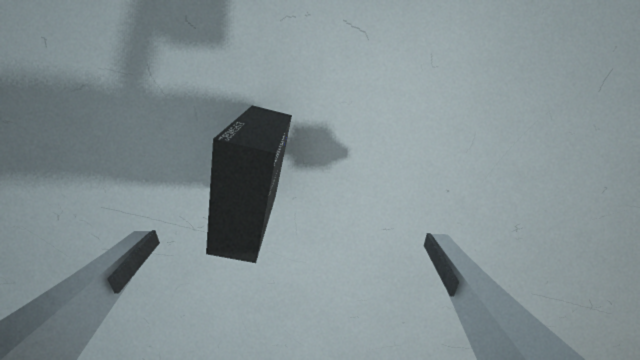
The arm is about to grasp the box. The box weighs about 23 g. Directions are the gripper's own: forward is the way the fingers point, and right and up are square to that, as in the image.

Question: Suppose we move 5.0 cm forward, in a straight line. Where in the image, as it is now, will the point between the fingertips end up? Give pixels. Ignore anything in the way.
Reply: (300, 178)

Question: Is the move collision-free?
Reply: Yes.

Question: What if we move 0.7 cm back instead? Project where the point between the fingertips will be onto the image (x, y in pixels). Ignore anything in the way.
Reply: (290, 249)

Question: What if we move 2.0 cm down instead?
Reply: (293, 275)

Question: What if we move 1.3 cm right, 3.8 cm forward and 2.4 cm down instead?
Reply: (323, 226)
